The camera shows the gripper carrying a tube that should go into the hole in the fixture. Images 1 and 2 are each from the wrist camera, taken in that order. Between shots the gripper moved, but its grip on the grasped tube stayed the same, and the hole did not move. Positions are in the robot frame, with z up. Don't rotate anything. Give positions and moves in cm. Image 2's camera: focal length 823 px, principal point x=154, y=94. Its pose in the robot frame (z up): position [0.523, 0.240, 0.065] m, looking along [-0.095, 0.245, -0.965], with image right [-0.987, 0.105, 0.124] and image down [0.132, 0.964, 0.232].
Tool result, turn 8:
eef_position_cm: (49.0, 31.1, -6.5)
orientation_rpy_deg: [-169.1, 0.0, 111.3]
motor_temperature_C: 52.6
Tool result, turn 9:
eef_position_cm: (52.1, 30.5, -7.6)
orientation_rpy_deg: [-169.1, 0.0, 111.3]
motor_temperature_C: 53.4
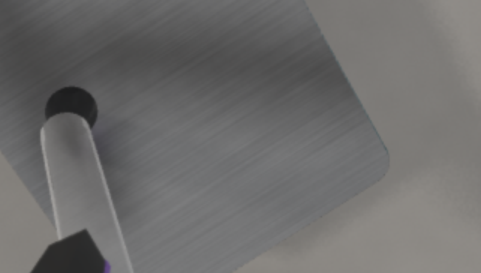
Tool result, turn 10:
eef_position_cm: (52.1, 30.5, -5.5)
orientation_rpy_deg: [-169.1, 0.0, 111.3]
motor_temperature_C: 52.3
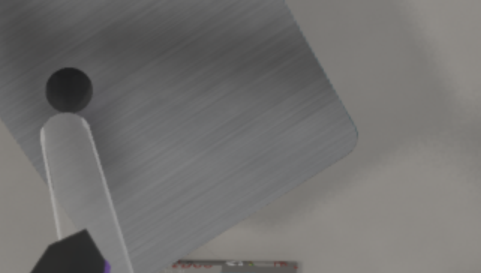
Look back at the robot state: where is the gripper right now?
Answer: (52.1, 30.5, -5.5)

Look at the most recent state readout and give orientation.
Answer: [-169.1, 0.0, 111.3]

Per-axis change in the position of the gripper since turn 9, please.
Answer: (0.0, 0.0, 2.1)
